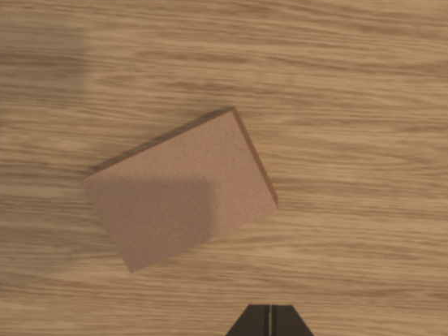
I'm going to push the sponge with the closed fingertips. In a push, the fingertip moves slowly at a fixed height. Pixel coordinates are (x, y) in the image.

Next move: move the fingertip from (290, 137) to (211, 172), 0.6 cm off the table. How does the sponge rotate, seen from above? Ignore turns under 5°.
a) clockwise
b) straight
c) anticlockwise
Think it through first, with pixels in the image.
In the image, it goes mostly left.
The center of mass is at (183, 189). Projected to the push's height, it's at (186, 185).
The push's line passes through the center of mass.
Pushing left, through the center of mass, slides it with almost no turn.
Answer: b
